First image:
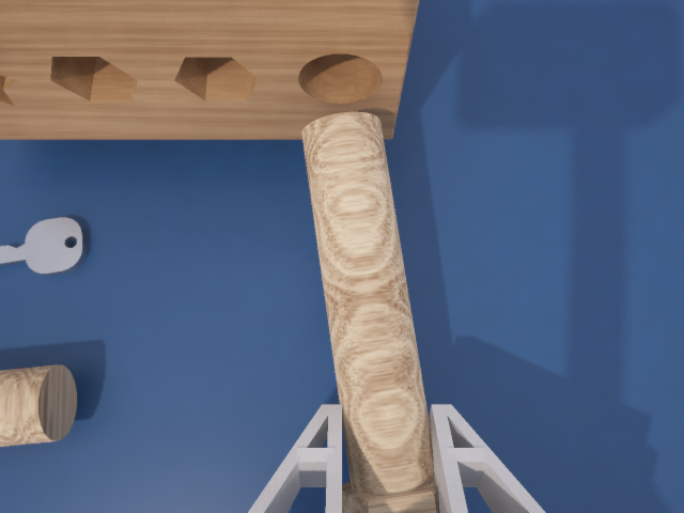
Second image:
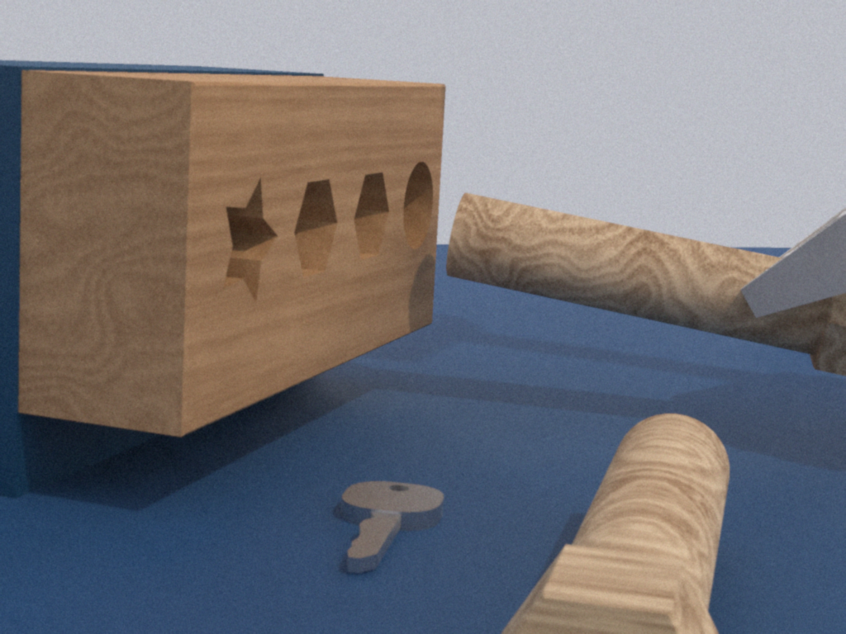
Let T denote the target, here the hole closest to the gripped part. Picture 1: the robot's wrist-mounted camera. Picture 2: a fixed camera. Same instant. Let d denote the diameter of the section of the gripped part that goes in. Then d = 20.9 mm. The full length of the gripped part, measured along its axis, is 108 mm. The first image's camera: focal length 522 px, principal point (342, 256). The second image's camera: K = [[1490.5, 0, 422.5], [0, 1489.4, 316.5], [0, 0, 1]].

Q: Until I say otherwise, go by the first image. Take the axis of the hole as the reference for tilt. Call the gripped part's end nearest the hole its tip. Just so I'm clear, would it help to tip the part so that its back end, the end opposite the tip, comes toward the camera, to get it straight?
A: Yes
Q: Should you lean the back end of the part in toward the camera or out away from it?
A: toward
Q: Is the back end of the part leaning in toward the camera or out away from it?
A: away
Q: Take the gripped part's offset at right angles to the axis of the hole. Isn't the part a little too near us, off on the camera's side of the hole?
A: No
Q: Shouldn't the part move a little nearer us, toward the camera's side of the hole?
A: Yes
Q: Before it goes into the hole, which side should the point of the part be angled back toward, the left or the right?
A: It should be angled back toward the right.
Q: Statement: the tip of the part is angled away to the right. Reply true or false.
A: false
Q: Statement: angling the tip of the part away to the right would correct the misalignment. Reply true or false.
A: true
